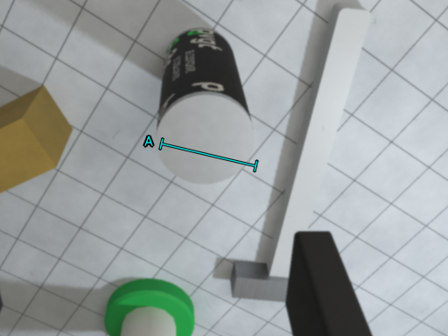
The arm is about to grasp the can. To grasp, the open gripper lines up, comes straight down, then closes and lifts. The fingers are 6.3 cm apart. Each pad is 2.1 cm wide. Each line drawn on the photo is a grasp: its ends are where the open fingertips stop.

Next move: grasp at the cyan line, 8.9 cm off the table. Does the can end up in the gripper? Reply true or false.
false
